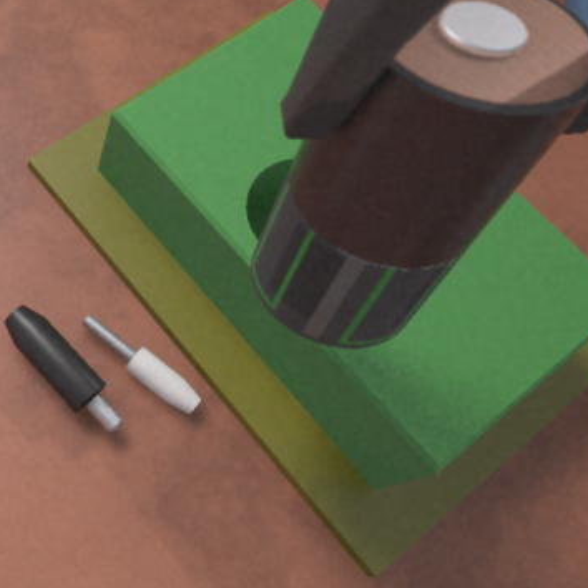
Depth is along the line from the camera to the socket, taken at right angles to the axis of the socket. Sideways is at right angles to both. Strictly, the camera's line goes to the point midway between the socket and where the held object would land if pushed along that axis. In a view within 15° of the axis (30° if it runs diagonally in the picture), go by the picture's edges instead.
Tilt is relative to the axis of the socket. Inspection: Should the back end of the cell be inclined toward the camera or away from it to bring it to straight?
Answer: The back end should be inclined 8° toward the camera.
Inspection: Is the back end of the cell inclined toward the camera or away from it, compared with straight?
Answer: The back end is inclined 8° away from the camera.
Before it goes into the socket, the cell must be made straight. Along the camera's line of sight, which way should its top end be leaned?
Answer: Toward the camera
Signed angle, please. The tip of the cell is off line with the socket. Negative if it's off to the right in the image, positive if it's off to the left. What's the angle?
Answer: -10°
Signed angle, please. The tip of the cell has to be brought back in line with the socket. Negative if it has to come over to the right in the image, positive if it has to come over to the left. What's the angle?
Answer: 10°
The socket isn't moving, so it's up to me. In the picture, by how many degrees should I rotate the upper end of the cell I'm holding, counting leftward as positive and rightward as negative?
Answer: -10°
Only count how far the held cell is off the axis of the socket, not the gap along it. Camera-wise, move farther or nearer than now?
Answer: Farther
